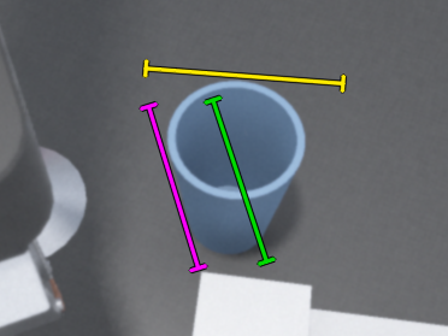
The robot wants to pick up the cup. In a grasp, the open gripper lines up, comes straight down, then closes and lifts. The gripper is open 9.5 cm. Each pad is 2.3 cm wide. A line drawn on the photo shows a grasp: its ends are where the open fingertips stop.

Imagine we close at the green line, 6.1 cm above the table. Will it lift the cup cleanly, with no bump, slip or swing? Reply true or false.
true
